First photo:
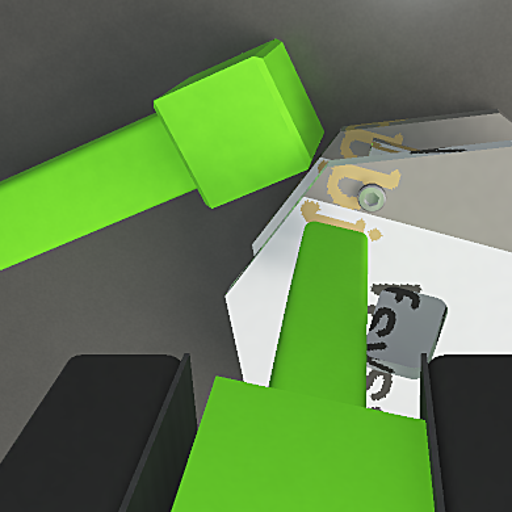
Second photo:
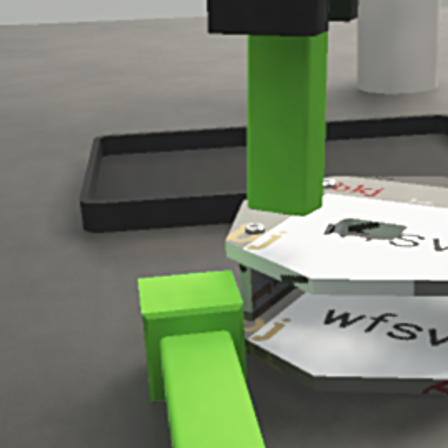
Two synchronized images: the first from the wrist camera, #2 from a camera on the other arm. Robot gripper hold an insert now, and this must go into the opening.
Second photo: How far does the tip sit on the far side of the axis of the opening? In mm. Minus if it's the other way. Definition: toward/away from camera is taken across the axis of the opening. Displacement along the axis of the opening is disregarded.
-8.8

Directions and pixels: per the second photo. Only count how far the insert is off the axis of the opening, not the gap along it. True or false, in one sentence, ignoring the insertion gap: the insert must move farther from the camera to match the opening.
True, it must move farther from the camera.

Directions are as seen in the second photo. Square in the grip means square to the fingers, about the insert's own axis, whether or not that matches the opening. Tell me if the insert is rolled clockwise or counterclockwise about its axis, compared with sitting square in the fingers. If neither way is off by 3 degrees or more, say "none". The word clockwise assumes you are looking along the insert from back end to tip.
clockwise

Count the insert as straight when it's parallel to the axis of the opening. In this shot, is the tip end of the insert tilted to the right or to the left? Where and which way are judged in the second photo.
It's tilted to the left.

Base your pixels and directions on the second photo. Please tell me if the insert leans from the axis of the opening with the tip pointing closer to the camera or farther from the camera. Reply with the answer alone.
closer

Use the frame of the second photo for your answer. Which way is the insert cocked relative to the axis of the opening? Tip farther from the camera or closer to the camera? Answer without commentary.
closer

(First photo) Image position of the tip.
(327, 267)

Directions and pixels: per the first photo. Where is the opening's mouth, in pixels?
(403, 334)

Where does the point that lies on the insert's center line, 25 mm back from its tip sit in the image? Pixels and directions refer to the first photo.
(316, 356)

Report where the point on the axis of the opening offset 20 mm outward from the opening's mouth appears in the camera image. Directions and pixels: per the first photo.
(401, 402)

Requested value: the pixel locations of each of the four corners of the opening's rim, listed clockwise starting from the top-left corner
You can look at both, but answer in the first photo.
(382, 283), (451, 301), (424, 382), (358, 365)

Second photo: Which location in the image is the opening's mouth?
(367, 228)

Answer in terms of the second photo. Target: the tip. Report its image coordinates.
(285, 208)

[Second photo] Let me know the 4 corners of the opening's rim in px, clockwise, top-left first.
(322, 232), (344, 216), (411, 225), (391, 242)

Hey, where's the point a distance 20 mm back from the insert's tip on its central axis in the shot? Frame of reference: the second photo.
(286, 117)

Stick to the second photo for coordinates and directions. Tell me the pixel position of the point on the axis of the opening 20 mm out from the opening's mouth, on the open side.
(367, 144)

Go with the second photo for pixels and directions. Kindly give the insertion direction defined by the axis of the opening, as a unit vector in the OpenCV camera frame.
[0.04, 0.92, 0.40]

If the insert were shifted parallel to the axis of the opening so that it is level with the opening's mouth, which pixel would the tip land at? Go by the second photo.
(286, 243)

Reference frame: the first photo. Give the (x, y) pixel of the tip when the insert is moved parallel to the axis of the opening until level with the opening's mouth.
(333, 246)

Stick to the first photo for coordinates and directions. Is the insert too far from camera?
No

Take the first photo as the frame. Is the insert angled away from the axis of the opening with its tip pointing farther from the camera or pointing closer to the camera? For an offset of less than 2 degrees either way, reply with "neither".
neither
